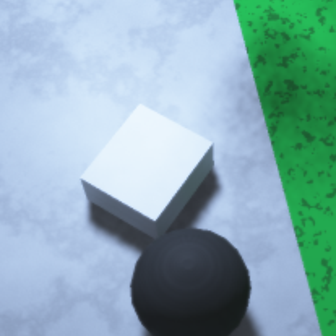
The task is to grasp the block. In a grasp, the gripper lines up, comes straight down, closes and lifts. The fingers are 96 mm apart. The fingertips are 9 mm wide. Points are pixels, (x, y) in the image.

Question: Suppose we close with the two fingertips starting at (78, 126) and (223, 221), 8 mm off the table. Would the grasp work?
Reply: Yes.
